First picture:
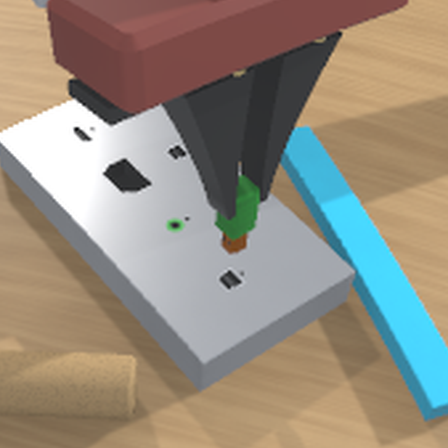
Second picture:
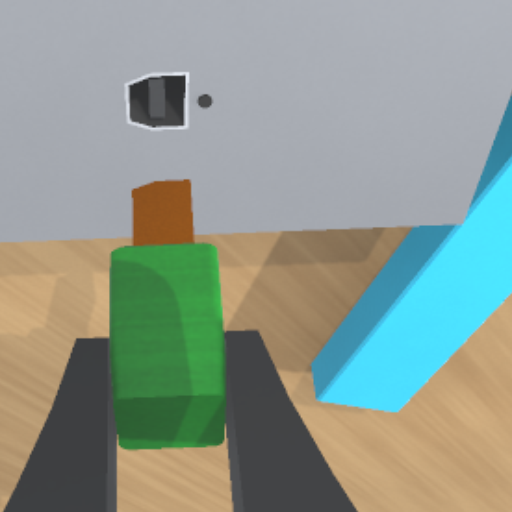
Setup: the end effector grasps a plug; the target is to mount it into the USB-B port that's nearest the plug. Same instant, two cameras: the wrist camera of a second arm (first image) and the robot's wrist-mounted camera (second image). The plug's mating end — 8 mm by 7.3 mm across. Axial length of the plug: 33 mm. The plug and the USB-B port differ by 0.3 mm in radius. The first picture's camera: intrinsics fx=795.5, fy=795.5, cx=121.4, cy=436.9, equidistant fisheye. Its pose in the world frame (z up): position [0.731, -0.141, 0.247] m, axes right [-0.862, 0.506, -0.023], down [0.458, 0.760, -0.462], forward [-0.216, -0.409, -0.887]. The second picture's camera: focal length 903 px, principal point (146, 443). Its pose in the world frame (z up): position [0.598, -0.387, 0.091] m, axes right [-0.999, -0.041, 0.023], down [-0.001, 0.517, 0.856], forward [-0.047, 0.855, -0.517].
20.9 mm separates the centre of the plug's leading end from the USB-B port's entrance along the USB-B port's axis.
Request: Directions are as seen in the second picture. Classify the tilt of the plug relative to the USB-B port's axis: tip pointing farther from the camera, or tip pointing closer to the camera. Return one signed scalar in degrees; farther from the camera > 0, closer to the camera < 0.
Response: -0.4
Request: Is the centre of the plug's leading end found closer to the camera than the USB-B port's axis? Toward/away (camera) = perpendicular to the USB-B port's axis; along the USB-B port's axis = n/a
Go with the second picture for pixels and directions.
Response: Yes
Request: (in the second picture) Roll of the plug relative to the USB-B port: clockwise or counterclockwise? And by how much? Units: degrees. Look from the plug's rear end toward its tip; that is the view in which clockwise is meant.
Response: Counterclockwise, 0.9°
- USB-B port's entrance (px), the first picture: (229, 280)
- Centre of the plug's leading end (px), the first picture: (232, 246)
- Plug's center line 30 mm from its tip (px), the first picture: (239, 194)
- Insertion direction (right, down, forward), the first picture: [0.02, 0.46, 0.89]
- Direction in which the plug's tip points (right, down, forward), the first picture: [0.02, 0.45, 0.89]
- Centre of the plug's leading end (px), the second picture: (161, 203)
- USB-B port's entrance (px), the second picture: (157, 102)
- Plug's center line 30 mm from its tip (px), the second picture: (169, 398)
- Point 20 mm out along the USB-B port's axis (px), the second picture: (161, 204)
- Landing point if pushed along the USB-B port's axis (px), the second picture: (157, 95)
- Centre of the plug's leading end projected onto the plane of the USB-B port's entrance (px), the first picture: (228, 278)
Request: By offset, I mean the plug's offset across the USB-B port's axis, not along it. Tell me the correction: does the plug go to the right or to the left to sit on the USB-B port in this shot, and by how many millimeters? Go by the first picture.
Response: To the right, 0.8 millimeters
